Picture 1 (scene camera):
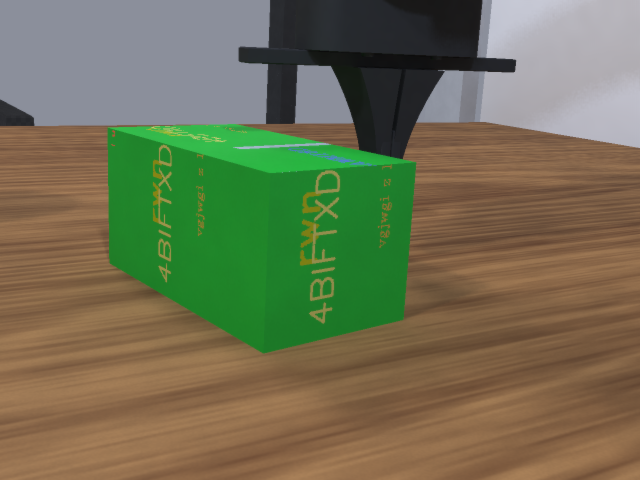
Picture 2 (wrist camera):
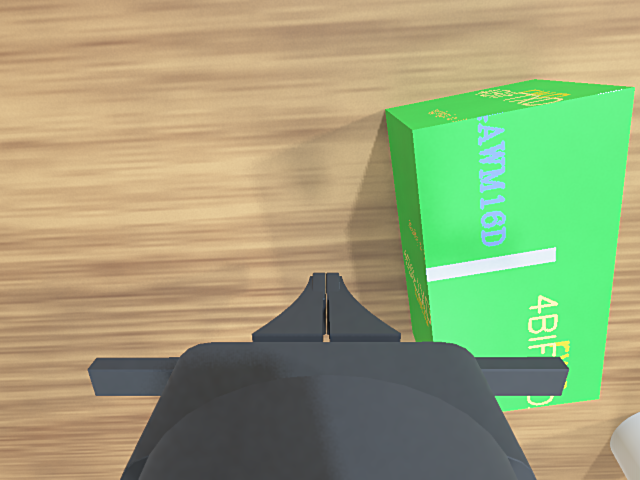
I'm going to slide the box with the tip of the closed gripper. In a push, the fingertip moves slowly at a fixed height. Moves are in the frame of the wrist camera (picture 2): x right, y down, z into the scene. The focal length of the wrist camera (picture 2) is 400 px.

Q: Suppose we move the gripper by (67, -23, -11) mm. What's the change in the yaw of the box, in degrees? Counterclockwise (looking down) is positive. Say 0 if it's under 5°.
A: -25

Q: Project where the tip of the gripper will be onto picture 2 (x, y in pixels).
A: (508, 230)

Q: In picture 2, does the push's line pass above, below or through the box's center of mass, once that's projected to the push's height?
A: Above it

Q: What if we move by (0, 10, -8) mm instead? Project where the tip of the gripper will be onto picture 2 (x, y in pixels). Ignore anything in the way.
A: (326, 317)

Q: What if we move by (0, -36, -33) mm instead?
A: (327, 189)

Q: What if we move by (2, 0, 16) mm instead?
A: (329, 284)

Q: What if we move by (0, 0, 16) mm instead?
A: (325, 284)
